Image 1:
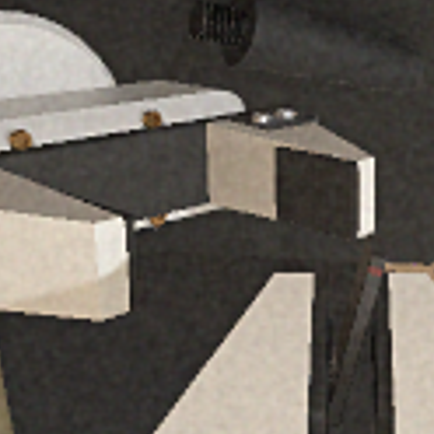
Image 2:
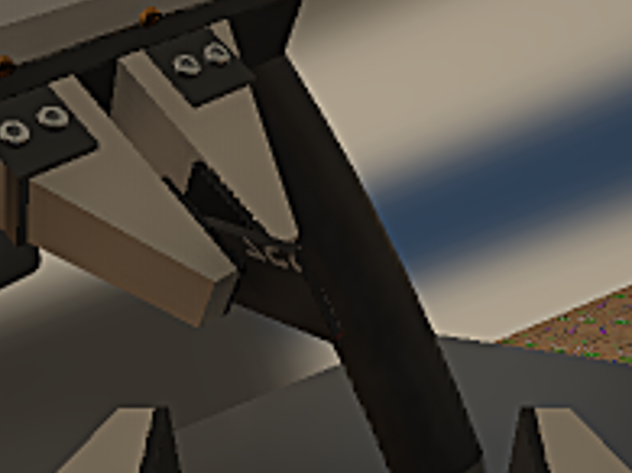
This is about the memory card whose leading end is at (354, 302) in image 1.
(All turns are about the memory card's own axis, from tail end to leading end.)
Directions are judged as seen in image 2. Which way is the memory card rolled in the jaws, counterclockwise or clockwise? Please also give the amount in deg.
Counterclockwise, 16 degrees
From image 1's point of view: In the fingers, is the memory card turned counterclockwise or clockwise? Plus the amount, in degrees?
Clockwise, 16 degrees
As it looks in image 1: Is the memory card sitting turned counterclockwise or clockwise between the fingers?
Clockwise
